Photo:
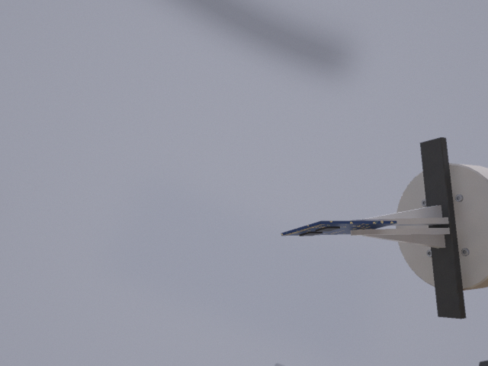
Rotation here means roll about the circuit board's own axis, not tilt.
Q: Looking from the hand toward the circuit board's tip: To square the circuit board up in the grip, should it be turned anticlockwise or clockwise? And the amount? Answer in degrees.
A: Anticlockwise, 7 deg
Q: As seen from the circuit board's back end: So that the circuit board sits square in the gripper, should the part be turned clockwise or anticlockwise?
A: Anticlockwise
